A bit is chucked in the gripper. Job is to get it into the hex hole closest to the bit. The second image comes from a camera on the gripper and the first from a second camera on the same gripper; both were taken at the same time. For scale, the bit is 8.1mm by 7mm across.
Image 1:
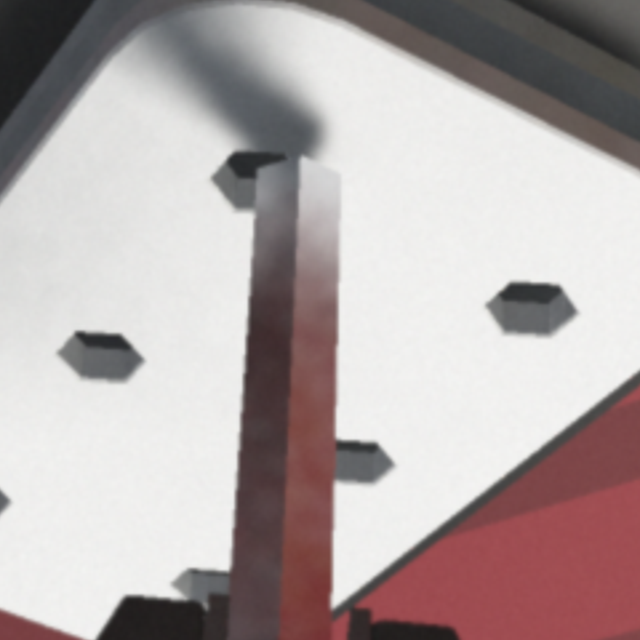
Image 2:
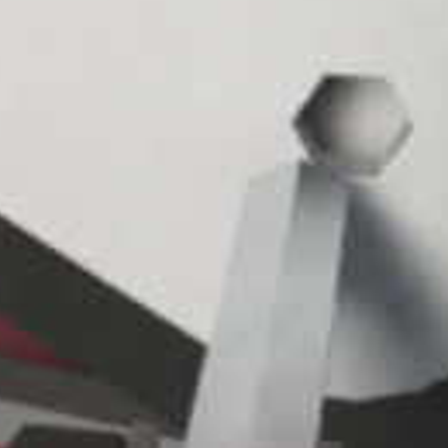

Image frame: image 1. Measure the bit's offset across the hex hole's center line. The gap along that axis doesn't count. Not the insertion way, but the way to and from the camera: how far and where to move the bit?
4.9 mm farther from the camera
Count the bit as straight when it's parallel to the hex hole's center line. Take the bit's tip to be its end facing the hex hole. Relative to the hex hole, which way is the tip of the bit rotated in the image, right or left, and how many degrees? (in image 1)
Left, 2 degrees
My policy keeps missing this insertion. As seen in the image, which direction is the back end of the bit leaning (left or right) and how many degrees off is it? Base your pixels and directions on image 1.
Right, 2 degrees
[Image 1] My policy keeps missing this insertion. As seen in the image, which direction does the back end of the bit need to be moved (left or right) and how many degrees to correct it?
Left, 2 degrees
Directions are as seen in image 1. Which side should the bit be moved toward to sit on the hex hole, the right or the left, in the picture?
left
